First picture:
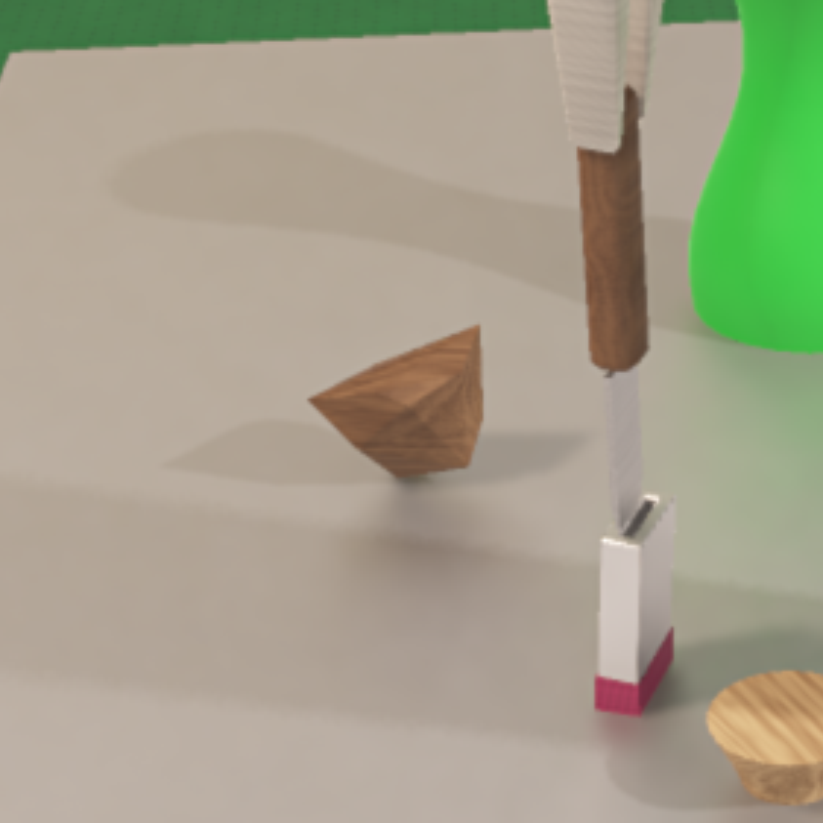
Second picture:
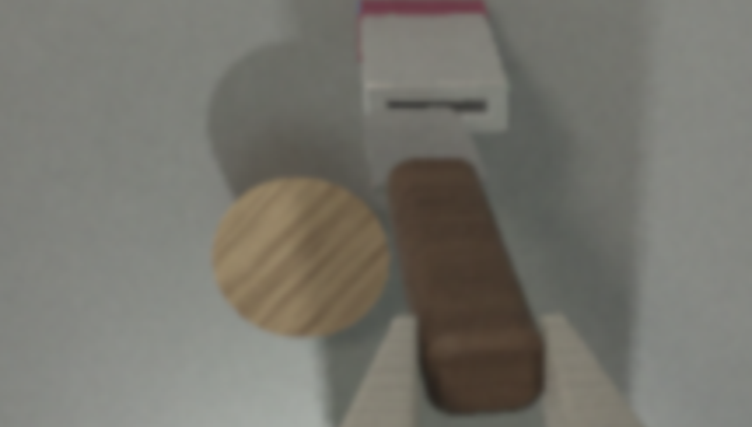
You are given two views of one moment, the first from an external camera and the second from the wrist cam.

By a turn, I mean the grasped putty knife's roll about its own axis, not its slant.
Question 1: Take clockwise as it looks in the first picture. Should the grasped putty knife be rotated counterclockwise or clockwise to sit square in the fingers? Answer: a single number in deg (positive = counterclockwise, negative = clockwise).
-0.3
